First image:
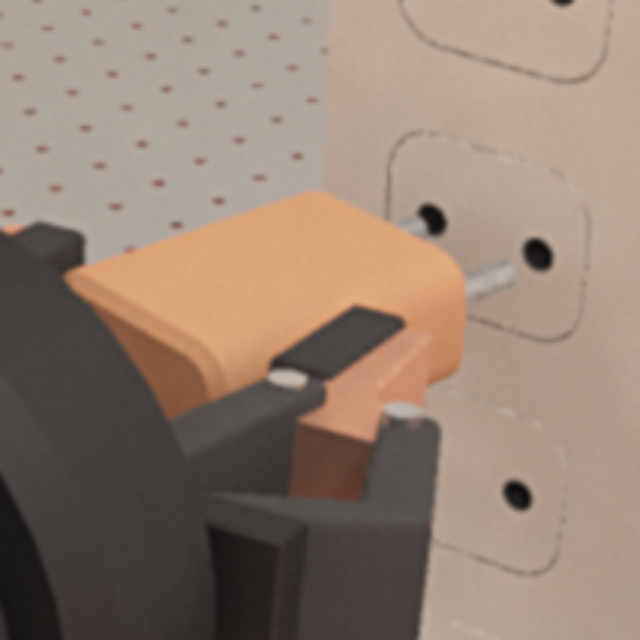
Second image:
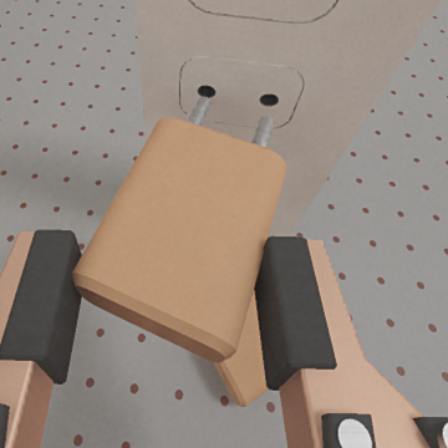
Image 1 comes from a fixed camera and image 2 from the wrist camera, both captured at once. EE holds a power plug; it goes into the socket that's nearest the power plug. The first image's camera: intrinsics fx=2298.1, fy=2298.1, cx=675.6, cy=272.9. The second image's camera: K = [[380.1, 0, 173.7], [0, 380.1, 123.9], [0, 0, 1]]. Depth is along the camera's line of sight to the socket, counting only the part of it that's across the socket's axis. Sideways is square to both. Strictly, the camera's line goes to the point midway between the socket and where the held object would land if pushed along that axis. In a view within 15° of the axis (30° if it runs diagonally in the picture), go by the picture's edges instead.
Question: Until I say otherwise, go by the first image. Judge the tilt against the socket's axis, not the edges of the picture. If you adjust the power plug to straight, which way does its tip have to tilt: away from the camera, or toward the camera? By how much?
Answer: Away from the camera, 10 degrees

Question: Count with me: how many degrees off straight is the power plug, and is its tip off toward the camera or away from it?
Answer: 10 degrees, toward the camera.

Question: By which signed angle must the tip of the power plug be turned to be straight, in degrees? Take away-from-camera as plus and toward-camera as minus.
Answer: +10°

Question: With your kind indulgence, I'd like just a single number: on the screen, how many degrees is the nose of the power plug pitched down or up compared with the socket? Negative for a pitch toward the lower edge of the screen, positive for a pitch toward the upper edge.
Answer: -8°

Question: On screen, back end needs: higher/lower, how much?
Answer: Lower, 8°
